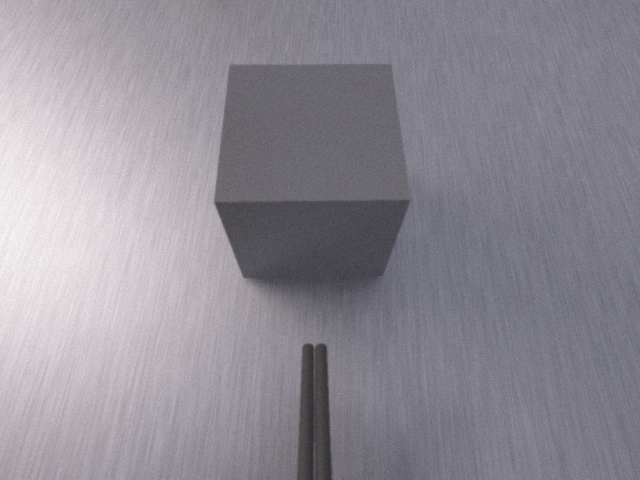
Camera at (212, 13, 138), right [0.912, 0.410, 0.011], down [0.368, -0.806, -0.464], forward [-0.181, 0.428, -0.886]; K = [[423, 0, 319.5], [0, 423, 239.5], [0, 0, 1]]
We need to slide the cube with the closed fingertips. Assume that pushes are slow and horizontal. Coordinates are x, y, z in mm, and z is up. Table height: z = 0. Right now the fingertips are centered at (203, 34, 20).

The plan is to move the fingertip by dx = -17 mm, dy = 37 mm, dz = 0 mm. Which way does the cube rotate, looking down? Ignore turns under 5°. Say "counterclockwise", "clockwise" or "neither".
neither

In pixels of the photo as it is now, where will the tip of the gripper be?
(314, 234)
